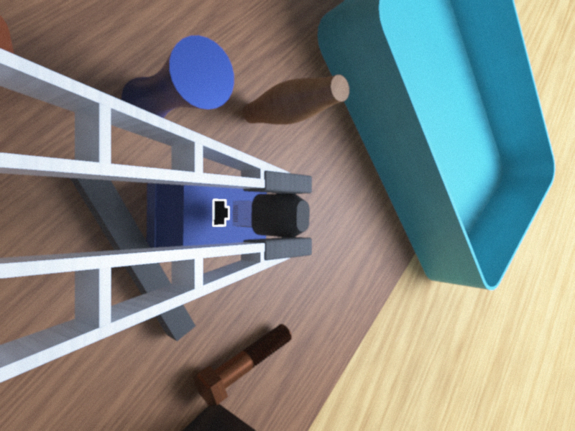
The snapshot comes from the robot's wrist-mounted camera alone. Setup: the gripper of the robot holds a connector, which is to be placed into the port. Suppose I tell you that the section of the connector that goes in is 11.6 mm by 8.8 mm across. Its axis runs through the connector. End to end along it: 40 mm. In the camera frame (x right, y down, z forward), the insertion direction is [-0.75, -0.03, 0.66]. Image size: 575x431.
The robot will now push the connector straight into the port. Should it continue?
Yes. It's lined up and straight, so push it straight in.
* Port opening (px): [219, 212]
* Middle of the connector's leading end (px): [237, 213]
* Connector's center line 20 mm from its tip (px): [268, 214]
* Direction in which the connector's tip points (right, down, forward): [-0.74, -0.03, 0.67]
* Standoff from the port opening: 13.1 mm
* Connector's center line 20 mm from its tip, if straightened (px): [268, 214]
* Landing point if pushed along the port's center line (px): [219, 212]
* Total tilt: 1°
